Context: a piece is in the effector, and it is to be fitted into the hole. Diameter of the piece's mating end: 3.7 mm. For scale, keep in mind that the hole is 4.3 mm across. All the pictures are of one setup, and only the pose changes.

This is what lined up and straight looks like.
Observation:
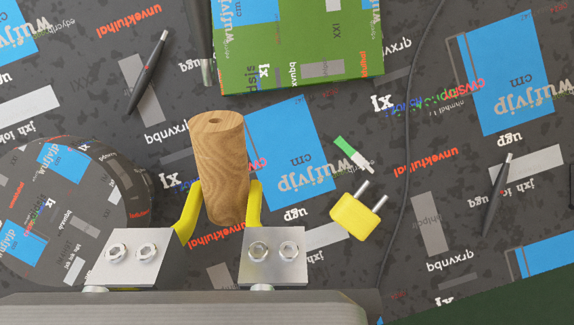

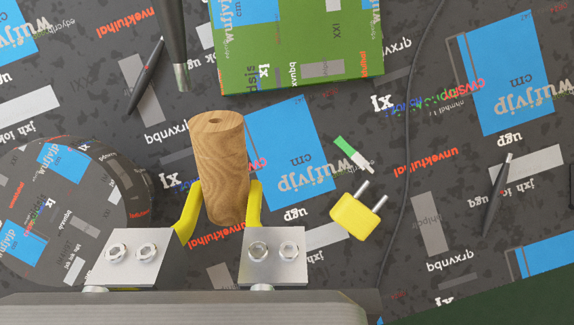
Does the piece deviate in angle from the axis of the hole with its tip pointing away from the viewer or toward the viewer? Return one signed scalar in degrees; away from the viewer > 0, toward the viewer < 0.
0

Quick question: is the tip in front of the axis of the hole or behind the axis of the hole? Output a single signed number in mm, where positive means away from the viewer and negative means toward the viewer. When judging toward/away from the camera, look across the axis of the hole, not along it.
-1.7

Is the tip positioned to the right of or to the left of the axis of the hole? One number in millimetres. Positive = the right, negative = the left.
-7.0

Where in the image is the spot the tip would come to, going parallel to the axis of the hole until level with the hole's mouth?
[193, 125]

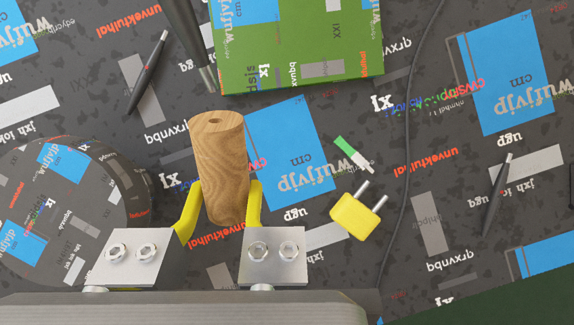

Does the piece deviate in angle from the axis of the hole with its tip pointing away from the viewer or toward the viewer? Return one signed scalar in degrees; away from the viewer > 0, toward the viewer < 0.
3

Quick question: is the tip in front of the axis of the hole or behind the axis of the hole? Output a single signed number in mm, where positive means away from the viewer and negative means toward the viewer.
-0.5

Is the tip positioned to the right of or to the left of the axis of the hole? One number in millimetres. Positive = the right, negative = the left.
1.0

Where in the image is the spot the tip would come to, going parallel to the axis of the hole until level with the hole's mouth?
[219, 120]

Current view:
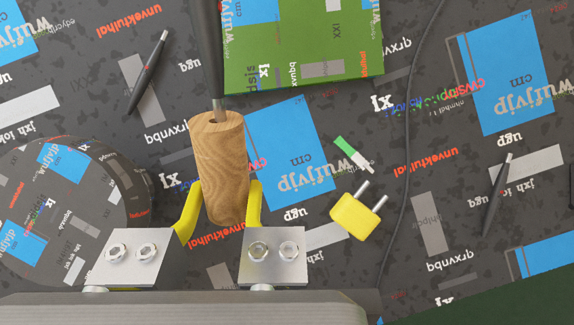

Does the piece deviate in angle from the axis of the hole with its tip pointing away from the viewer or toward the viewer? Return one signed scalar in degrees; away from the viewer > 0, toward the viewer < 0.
0

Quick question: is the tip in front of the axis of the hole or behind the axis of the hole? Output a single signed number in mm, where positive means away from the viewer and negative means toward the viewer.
-0.9

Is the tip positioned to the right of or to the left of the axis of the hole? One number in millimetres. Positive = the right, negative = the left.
1.6

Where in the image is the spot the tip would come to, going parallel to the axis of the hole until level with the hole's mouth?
[221, 120]

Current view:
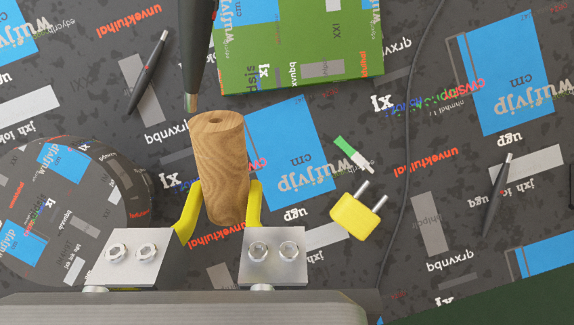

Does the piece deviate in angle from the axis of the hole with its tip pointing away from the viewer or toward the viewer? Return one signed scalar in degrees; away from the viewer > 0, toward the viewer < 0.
24

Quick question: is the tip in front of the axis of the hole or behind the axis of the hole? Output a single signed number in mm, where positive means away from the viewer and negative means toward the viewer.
3.1

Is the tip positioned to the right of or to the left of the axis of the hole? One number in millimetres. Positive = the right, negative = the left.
-6.9

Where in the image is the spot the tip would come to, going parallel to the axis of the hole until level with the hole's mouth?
[192, 119]

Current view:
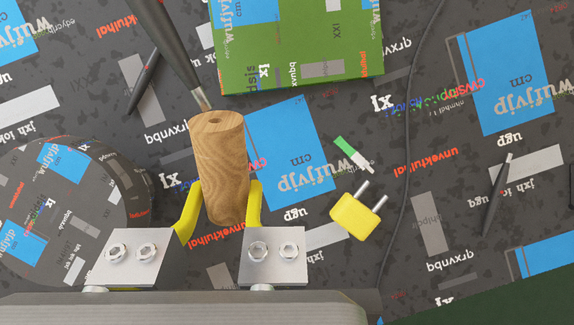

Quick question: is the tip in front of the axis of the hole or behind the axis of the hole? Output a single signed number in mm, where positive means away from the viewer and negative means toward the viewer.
3.1

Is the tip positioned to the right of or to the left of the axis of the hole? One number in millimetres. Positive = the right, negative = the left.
-1.9

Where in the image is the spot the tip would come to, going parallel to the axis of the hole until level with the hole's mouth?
[209, 117]

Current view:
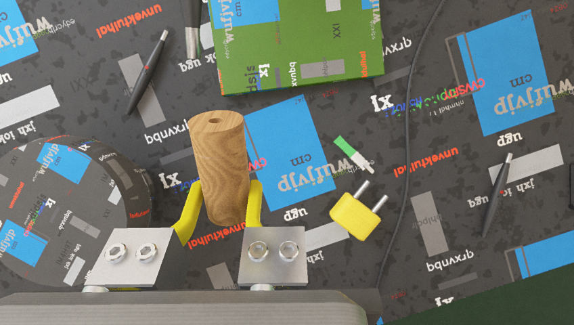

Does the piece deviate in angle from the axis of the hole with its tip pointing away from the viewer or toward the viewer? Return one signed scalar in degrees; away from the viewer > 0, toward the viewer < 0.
-8

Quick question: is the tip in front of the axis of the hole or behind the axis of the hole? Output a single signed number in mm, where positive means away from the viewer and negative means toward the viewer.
-1.1

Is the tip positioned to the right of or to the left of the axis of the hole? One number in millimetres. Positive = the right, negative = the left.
-3.1

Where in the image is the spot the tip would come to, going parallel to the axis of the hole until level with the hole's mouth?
[205, 122]

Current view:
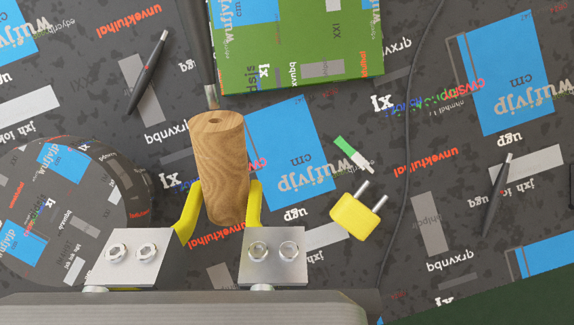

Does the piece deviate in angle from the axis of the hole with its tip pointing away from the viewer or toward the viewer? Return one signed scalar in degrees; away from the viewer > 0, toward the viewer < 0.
-6

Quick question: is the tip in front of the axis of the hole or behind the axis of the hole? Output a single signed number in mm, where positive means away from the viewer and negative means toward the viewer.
3.0

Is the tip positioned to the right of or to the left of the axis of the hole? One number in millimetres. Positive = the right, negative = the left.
0.3

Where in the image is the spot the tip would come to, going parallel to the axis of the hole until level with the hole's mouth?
[216, 116]
